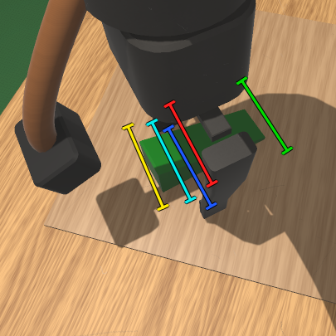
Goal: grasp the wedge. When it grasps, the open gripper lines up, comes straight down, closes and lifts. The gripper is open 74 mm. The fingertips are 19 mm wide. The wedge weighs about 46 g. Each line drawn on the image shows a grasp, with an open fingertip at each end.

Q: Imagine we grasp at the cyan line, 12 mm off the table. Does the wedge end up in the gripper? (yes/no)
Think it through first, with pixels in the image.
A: Open fingertips: (151, 122) and (190, 199)
Way in: clear.
The fingers overlap it by 19 mm from their tips.
Width at the pads: 32 mm
Once gripped, the pads press on it head-on.
Weight: about 46 g
Center of mass: (191, 150), 18 mm horizontally from the middle of where it's gripped
The pads can hold that.
Answer: yes
